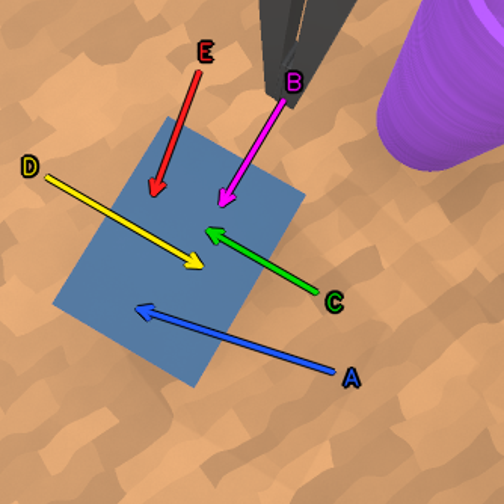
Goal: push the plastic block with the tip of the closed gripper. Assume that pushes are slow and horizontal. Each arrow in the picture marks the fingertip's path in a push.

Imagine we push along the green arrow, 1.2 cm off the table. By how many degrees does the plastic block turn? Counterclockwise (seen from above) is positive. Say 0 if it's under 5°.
26
